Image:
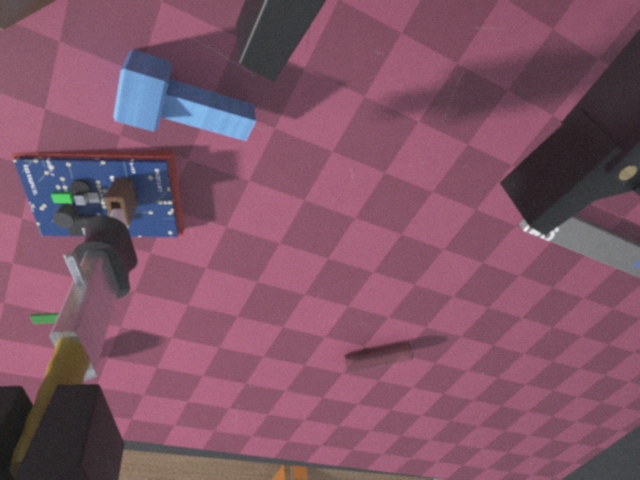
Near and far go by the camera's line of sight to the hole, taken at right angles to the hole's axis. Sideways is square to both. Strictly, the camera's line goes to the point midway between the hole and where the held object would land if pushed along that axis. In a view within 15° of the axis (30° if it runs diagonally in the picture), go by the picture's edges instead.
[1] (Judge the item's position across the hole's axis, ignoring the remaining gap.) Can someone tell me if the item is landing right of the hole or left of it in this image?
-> It's landing right of it.
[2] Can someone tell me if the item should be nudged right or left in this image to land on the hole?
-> It should be nudged left.
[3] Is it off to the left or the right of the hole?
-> right
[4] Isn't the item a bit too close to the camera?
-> Yes
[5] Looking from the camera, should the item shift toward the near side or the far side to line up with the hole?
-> Far side
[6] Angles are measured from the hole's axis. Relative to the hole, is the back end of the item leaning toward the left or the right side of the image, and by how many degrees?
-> Toward the right side, 2 degrees
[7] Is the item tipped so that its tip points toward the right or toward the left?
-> Its tip points toward the left.
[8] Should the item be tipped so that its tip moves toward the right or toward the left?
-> Its tip should move toward the right.
